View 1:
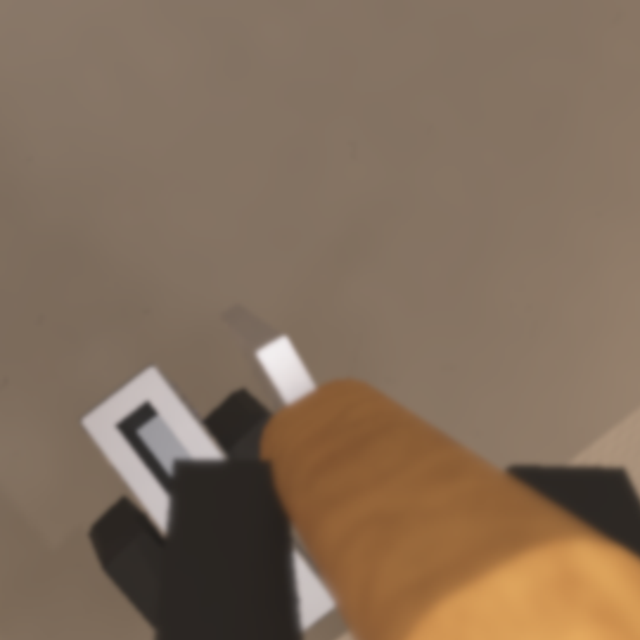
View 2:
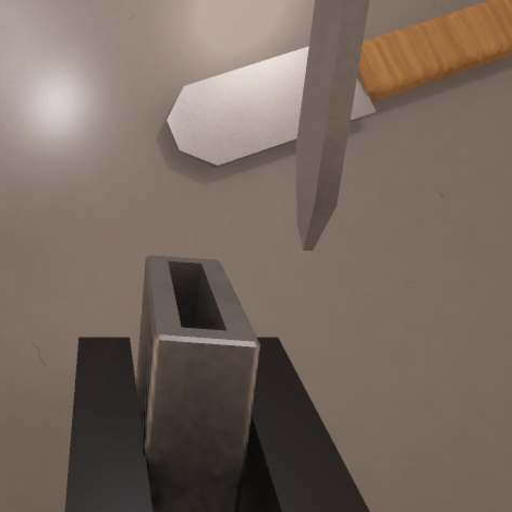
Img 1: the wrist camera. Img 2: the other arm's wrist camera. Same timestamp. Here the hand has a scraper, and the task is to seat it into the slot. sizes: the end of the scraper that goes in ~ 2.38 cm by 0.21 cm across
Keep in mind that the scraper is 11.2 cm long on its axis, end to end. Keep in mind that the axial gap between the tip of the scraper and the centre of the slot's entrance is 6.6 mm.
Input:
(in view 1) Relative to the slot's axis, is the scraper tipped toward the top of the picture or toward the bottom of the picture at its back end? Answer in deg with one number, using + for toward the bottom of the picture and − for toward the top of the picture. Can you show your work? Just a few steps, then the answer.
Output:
Tip at x=283, y=406
50 mm back along its center line: x=351, y=486
If it were straight, that would be at x=301, y=380
The difference has a component of 106.0 px toward the bottom of the picture
At about 14.6 px/mm, that's 106.0 / 14.6 = 7.3 mm
Its back end leans asin(7.3 / 50) = 8° that way, so its tip points toward the top of the picture
Final answer: 8
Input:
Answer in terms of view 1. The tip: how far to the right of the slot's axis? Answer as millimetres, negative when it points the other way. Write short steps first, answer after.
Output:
Tip at x=283, y=406, slot at x=206, y=511
Gap along the axis ≈ 6.6 mm
Pushed straight in, it lands at x=282, y=408
Its miss has a component of 76.5 px right
Scale that way ≈ 9.53 px/mm
Offset = 76.5 / 9.53 = 8.0 mm
Final answer: 8.0
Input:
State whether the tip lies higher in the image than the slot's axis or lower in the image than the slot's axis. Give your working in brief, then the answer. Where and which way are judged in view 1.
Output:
Tip at x=283, y=406, slot at x=206, y=511
Gap along the axis ≈ 6.6 mm
Pushed straight in, it lands at x=282, y=408
Its miss has a component of 103.4 px toward the top of the picture
Scale that way ≈ 9.56 px/mm
Offset = 103.4 / 9.56 = 10.8 mm
Final answer: higher
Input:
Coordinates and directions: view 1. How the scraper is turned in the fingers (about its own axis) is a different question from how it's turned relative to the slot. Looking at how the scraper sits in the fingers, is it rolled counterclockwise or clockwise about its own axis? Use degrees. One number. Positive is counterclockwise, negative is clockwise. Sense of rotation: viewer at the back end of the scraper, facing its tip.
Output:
32
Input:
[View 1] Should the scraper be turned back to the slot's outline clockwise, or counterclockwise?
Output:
counterclockwise
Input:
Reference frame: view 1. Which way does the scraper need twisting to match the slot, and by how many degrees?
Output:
Counterclockwise, 7°
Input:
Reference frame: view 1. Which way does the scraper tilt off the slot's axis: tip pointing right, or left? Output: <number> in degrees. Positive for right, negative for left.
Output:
-4
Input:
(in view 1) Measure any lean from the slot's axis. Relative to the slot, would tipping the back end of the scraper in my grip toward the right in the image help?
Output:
No
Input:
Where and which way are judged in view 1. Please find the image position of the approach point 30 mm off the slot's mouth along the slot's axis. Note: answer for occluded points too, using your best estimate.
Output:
x=197, y=523
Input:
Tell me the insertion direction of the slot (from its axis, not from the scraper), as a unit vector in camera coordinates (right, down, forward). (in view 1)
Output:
[0.08, 0.11, 0.99]
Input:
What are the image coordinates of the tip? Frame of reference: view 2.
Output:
x=304, y=236
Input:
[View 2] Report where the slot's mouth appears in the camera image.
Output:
x=192, y=290
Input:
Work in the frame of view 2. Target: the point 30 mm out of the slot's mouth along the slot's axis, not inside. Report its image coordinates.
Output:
x=218, y=24
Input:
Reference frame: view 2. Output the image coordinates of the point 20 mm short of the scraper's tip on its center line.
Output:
x=328, y=64
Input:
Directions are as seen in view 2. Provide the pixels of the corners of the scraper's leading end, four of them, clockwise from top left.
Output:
x=296, y=223, x=305, y=223, x=312, y=251, x=303, y=250
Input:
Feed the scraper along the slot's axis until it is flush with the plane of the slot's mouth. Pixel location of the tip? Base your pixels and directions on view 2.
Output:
x=297, y=288
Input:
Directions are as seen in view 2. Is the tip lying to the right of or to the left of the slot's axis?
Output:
right
